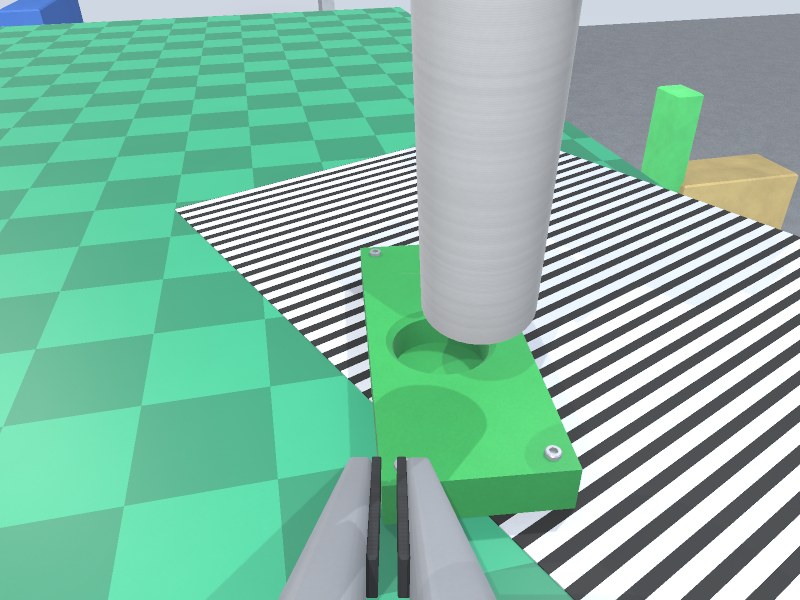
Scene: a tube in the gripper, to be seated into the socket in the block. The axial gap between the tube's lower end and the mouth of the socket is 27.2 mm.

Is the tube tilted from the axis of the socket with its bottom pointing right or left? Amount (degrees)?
Right, 1°

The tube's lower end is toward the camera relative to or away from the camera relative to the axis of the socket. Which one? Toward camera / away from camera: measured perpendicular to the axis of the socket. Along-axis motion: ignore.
Toward

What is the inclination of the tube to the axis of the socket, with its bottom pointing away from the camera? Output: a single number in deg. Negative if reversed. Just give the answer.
+13

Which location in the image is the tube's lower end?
(478, 300)

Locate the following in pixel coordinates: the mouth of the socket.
(440, 339)

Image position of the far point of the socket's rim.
(442, 312)

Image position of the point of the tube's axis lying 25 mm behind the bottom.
(482, 224)

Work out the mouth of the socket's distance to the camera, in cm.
19.8 cm

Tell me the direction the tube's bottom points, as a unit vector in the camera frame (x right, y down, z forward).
[0.05, 0.70, 0.71]

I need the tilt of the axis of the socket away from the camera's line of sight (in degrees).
54°

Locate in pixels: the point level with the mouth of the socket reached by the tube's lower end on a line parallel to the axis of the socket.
(473, 383)

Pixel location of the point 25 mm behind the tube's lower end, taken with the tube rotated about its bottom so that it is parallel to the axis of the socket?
(483, 211)

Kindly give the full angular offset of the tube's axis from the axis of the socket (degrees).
13°
